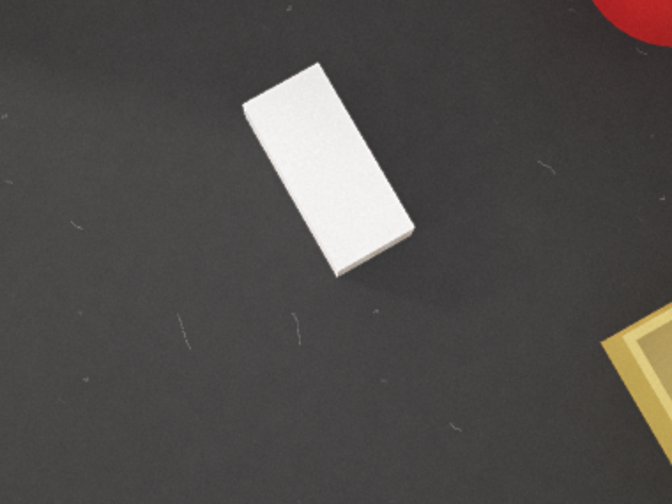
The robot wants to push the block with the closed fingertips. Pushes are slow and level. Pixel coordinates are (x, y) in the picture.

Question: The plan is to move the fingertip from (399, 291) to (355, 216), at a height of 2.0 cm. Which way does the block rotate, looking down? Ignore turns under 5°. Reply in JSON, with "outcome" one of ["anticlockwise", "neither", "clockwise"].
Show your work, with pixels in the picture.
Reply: In the picture, it goes mostly up.
The center of mass is at (327, 170).
The push's line passes through the center of mass.
Pushing up, through the center of mass, slides it with almost no turn.
Answer: {"outcome": "neither"}
